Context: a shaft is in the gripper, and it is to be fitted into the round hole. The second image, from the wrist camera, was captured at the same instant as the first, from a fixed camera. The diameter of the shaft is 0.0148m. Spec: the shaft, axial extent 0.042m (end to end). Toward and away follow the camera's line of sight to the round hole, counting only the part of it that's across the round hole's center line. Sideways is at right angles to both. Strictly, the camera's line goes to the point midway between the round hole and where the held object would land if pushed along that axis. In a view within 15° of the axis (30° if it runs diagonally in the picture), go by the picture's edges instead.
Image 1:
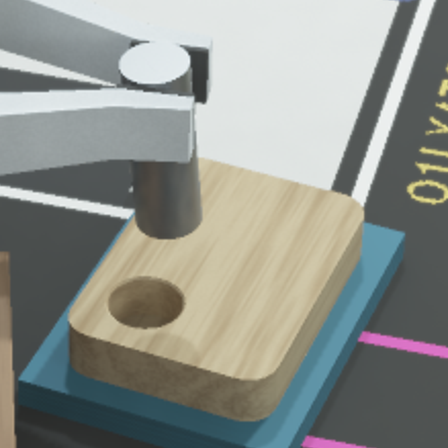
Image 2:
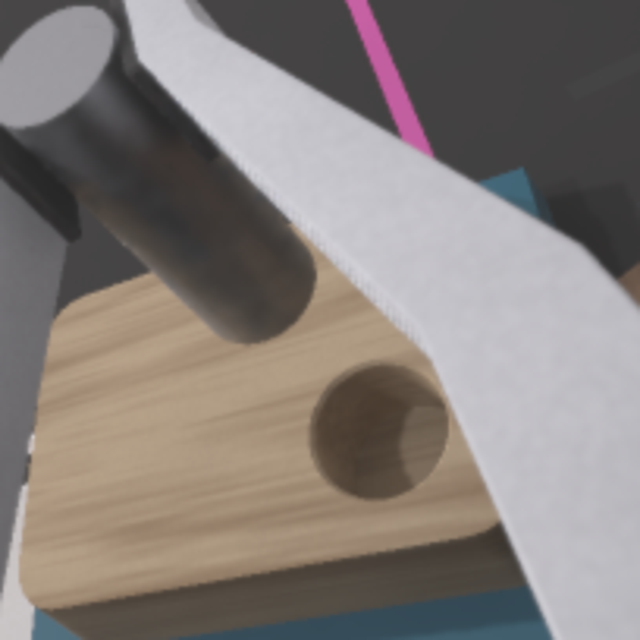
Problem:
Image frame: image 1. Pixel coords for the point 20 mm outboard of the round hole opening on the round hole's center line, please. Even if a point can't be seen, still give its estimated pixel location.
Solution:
(146, 233)
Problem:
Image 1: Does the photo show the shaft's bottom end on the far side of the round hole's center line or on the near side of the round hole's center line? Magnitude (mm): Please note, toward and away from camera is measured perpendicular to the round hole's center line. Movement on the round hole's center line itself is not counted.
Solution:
0.4 mm to the near side
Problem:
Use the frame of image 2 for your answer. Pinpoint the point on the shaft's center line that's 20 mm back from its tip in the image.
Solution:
(167, 190)
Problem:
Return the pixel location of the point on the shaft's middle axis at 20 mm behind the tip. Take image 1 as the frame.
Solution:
(162, 146)
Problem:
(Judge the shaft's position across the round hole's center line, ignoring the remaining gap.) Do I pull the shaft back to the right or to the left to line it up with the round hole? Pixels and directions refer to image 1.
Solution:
left
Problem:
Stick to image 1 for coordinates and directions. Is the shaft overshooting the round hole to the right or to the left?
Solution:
right
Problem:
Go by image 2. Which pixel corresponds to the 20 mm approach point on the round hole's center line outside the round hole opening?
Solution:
(291, 339)
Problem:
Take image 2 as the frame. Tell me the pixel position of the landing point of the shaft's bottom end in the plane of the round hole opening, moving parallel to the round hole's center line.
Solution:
(360, 394)
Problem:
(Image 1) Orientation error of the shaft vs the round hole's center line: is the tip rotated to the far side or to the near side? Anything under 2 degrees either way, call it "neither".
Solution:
neither
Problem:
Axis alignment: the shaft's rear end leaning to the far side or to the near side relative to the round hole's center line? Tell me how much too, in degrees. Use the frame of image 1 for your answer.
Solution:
1 degree to the near side
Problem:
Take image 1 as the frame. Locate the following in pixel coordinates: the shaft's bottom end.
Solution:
(169, 217)
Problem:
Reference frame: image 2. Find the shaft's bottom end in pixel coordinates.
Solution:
(256, 285)
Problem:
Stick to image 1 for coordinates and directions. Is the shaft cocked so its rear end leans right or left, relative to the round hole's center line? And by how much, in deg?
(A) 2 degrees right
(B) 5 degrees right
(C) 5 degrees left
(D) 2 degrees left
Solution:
C
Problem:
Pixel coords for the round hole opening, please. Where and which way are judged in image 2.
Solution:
(376, 427)
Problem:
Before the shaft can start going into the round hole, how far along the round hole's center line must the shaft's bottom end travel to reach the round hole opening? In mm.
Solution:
24.7 mm
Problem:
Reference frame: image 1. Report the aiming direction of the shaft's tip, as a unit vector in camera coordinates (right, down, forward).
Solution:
[0.06, 0.77, 0.63]
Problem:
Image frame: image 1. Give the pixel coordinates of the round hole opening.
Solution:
(145, 302)
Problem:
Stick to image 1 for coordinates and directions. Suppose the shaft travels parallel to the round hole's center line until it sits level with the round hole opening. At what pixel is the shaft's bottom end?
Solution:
(167, 303)
